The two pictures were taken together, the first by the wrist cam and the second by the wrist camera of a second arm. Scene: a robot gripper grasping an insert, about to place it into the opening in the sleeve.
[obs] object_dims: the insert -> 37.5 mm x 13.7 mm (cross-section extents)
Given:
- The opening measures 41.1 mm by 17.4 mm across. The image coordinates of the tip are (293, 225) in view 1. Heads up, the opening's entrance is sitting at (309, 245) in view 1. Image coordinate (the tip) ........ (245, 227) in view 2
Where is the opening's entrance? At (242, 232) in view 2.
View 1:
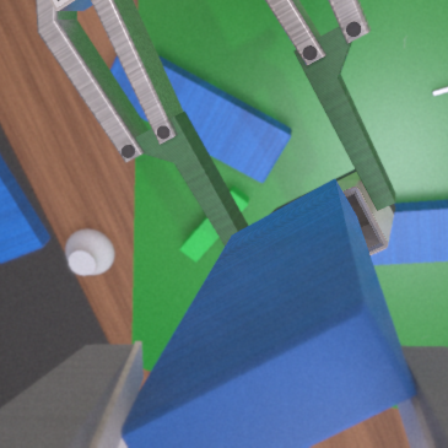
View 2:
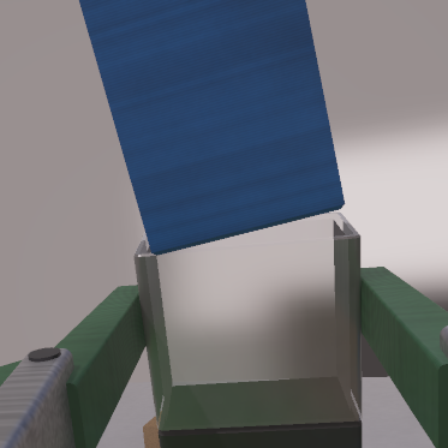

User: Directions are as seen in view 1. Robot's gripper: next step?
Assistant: Swing the insert's back end 9° left, pivoting on its tip. Shift the insert 4.5 mm right and 7.3 mm down in the image. Then guide it straight in.
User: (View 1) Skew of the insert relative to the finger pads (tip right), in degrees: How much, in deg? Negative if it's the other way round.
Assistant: 3
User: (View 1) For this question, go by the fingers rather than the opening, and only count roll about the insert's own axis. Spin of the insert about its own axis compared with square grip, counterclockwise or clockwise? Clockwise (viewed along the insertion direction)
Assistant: Counterclockwise
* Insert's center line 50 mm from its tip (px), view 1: (286, 268)
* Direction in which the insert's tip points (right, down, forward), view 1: [0.10, -0.09, 0.99]
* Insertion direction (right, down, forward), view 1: [0.26, -0.12, 0.96]
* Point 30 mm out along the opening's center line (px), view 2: (231, 86)
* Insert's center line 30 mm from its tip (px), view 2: (208, 75)
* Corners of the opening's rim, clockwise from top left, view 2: (153, 230), (333, 214), (348, 233), (144, 251)
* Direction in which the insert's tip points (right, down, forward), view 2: [0.27, 0.93, 0.26]
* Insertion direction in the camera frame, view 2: [0.12, 0.94, 0.33]
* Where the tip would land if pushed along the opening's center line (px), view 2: (246, 242)
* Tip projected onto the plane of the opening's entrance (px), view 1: (295, 222)
